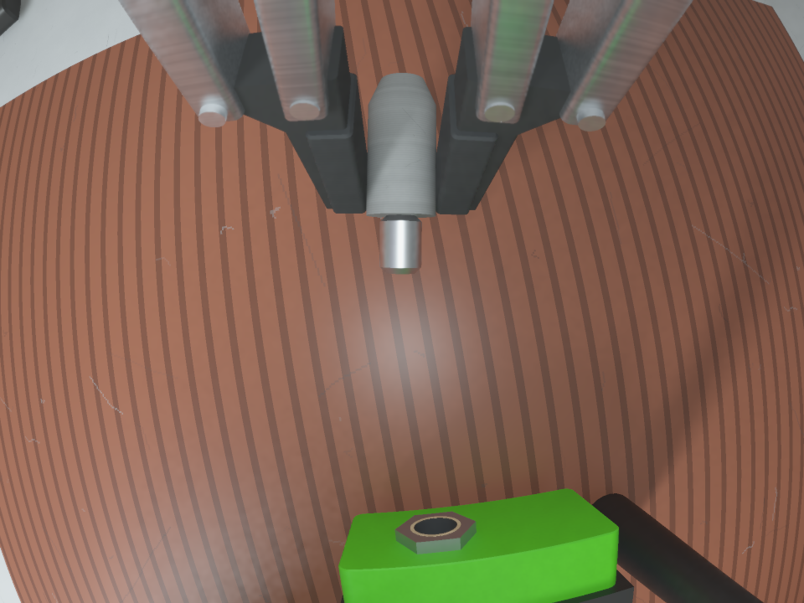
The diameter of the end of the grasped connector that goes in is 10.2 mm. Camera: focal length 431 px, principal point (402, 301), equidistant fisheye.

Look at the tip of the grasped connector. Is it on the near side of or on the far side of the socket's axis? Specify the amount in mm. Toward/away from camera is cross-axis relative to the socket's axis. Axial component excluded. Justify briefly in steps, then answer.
Leading end at (400, 273), socket at (435, 525)
Gap along the axis ≈ 63.5 mm
Pushed straight in, it lands at (423, 525)
Its miss has a component of 1.1 px to the far side
Scale that way ≈ 1.54 px/mm
Offset = 1.1 / 1.54 = 0.7 mm
Final answer: far side, 0.7 mm

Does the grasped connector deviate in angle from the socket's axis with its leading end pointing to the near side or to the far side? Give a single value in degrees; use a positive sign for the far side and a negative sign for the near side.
14
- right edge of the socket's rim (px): (457, 523)
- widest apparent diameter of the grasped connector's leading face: 29 px
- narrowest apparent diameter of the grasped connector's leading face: 2 px
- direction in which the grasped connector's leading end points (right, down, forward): [-0.01, 0.99, 0.13]
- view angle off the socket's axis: 66°
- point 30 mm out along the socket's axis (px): (425, 410)
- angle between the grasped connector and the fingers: 72°
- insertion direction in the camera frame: [0.09, 0.99, -0.11]
